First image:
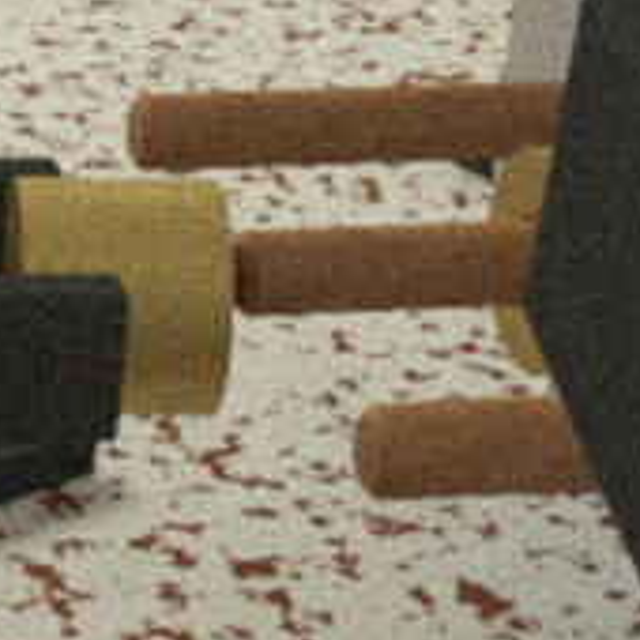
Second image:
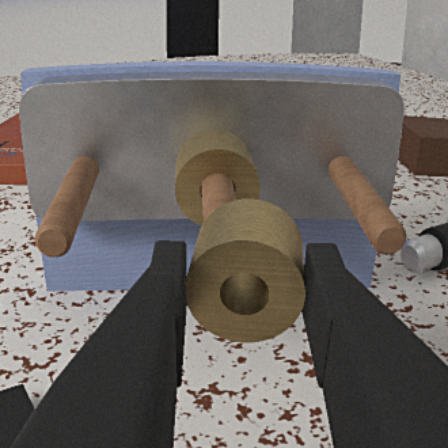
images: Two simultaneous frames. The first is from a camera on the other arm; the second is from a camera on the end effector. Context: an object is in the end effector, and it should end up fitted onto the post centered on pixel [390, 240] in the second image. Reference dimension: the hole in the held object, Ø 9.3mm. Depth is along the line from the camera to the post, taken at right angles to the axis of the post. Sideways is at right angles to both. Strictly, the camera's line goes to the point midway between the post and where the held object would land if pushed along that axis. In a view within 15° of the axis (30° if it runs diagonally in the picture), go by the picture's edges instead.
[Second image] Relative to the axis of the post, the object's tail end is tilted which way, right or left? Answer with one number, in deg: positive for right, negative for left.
-7.7
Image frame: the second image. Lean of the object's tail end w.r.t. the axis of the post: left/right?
Left
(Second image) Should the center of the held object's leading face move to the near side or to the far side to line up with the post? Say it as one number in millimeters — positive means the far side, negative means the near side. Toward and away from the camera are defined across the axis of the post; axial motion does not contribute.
15.1
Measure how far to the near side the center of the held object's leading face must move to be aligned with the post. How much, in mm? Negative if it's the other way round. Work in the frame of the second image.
-15.1
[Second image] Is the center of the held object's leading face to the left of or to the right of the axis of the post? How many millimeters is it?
Left, 29.0 mm
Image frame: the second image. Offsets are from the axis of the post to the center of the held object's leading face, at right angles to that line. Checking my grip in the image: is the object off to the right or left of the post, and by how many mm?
Left, 29.0 mm
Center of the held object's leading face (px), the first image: (215, 297)
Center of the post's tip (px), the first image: (365, 452)
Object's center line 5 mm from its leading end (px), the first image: (162, 297)
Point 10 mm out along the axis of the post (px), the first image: (251, 458)
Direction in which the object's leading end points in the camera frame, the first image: [1.00, 0.01, -0.01]
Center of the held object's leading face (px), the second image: (249, 246)
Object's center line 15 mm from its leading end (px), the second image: (245, 283)
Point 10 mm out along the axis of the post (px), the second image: (404, 261)
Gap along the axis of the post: 3.6 mm
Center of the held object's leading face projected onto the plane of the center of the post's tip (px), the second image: (248, 239)
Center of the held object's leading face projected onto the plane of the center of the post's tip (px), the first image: (251, 296)
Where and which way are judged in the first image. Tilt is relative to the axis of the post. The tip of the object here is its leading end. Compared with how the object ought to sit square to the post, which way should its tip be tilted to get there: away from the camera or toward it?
Away from the camera
